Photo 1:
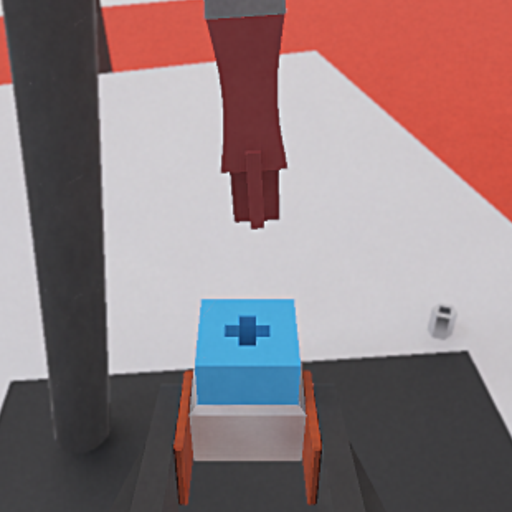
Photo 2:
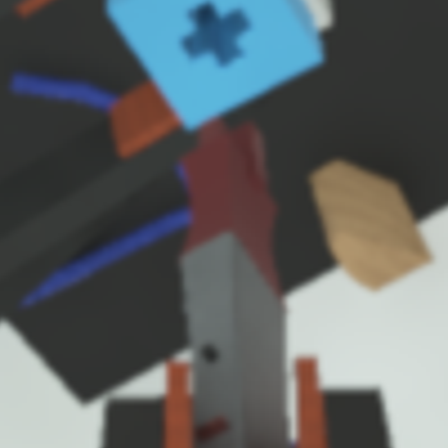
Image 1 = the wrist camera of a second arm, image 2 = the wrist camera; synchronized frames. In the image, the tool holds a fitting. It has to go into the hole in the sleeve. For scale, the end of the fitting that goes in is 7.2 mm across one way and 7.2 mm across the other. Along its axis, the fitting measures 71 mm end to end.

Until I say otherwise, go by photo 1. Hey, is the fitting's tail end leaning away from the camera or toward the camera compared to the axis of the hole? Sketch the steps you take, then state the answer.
If it were straight, the fitting would be seen about 59° from end-on
It's seen about 62° from end-on
Its tail end leans 62 - 59 = 3° away from the camera, so its tip points toward the camera
Answer: away
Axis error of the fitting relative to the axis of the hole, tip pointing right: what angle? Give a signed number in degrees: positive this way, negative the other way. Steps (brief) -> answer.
Tip at [256, 218]
20 mm back along its center line: [249, 86]
If it were straight, that would be at [258, 88]
The difference has a component of 9.1 px left
At about 7.45 px/mm, that's 9.1 / 7.45 = 1.2 mm
Its tail end leans asin(1.2 / 20) = 3° that way, so its tip points right
Answer: +3
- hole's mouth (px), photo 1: [247, 330]
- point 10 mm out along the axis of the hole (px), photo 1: [247, 286]
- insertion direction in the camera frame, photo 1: [0.00, 0.76, 0.65]
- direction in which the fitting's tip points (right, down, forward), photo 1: [0.06, 0.79, 0.61]
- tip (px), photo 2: [226, 144]
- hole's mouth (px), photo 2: [215, 35]
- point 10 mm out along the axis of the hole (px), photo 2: [216, 74]
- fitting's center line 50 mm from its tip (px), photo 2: [243, 429]
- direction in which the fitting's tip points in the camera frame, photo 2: [-0.02, -0.47, 0.88]
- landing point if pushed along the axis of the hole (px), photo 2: [223, 44]
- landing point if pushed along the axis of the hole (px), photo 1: [255, 329]
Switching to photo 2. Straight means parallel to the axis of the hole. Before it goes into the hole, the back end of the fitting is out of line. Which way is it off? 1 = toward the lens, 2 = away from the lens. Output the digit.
1
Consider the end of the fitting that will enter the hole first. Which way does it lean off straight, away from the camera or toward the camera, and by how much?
Away from the camera, 4°
